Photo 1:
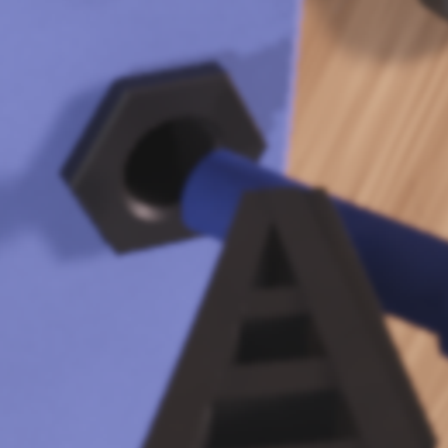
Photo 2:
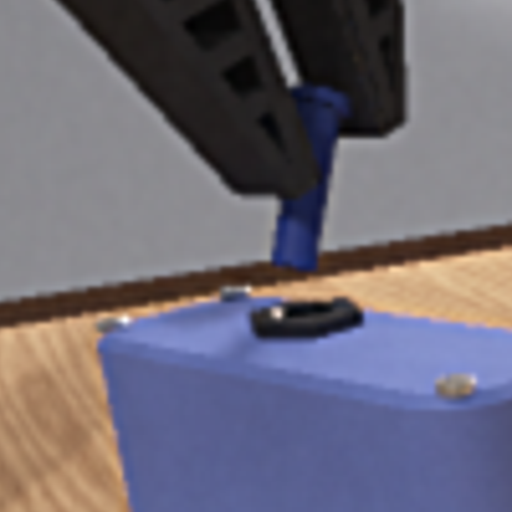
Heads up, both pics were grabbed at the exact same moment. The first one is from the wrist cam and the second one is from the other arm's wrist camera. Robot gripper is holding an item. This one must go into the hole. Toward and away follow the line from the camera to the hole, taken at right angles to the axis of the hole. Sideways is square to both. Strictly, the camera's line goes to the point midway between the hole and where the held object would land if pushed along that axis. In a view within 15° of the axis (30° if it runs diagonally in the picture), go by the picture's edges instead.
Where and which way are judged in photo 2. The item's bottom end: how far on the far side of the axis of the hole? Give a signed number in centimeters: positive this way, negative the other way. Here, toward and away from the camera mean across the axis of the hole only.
+0.11
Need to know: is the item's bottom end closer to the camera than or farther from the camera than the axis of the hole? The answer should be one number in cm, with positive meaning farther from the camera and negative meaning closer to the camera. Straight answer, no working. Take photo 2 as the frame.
+0.11
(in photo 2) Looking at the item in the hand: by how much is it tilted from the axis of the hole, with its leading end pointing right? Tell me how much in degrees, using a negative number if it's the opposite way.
-17
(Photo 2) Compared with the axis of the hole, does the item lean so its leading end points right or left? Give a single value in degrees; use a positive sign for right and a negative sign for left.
-17
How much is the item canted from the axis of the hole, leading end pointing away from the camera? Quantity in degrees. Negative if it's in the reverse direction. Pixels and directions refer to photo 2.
-16
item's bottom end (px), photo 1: (210, 190)
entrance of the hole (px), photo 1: (174, 168)
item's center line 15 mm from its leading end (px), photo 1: (346, 248)
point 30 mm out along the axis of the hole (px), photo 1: (341, 338)
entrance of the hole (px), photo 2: (304, 309)
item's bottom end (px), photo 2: (293, 267)
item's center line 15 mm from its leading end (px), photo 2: (307, 179)
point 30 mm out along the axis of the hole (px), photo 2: (279, 129)
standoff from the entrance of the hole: 0.72 cm
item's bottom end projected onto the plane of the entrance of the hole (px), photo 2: (299, 309)
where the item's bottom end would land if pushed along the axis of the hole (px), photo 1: (174, 154)
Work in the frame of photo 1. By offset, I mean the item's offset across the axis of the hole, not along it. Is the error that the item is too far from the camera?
No
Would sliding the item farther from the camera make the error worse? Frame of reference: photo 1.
No
